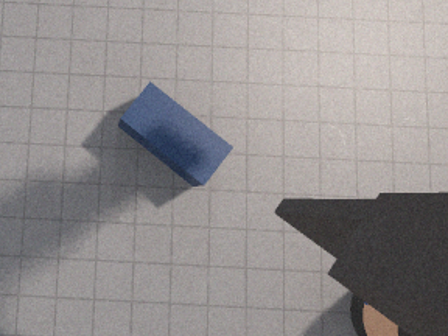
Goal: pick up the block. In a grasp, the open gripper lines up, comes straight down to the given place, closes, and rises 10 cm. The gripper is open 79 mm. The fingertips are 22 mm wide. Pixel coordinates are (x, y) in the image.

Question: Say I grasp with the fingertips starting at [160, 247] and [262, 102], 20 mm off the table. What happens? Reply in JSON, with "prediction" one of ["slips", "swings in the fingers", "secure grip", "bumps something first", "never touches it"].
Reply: {"prediction": "secure grip"}
